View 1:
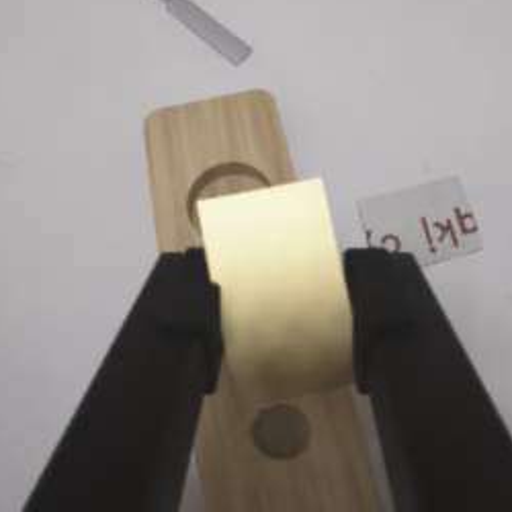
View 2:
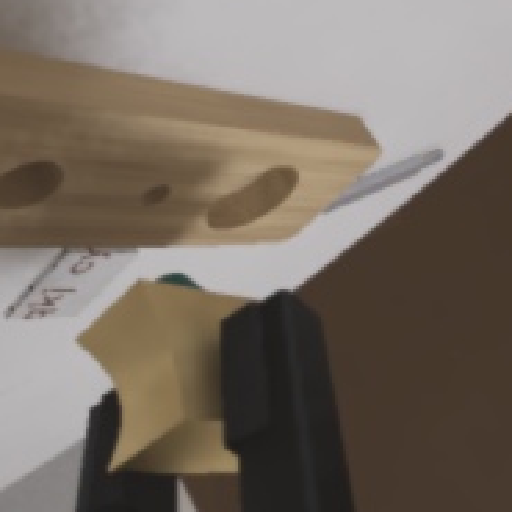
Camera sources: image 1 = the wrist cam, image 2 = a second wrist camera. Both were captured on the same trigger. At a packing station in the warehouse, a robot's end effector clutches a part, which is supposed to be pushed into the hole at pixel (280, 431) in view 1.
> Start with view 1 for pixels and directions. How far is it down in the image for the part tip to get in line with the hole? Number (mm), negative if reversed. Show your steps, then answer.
Tip at (282, 289), hole at (280, 431)
Gap along the axis ≈ 16.2 mm
Pushed straight in, it lands at (284, 301)
Its miss has a component of 131.1 px up in the image
Scale that way ≈ 3.8 px/mm
Offset = 131.1 / 3.8 = 34.5 mm
Final answer: +34.5
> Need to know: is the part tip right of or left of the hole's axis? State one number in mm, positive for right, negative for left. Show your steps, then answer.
Tip at (282, 289), hole at (280, 431)
Gap along the axis ≈ 16.2 mm
Pushed straight in, it lands at (284, 301)
Its miss has a component of 3.9 px right
Scale that way ≈ 4.03 px/mm
Offset = 3.9 / 4.03 = 1.0 mm
Final answer: +1.0
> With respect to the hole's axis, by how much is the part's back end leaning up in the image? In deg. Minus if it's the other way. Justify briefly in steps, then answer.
Tip at (282, 289)
30 mm back along its center line: (280, 292)
If it were straight, that would be at (275, 258)
The difference has a component of 33.4 px down in the image
At about 5.18 px/mm, that's 33.4 / 5.18 = 6.4 mm
Its back end leans asin(6.4 / 30) = 12° that way, so its tip points up in the image
Final answer: -12
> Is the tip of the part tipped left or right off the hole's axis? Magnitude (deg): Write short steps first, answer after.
Tip at (282, 289)
30 mm back along its center line: (280, 292)
If it were straight, that would be at (275, 258)
The difference has a component of 5.9 px right
At about 5.47 px/mm, that's 5.9 / 5.47 = 1.1 mm
Its back end leans asin(1.1 / 30) = 2° that way, so its tip points left
Final answer: 2° left
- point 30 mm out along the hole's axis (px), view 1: (273, 438)
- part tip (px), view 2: (169, 283)
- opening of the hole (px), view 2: (27, 188)
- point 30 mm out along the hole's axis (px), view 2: (89, 334)
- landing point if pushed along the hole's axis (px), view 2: (137, 220)
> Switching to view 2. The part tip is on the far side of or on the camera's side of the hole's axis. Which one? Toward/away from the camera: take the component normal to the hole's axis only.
far side
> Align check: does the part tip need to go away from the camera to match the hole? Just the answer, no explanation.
no
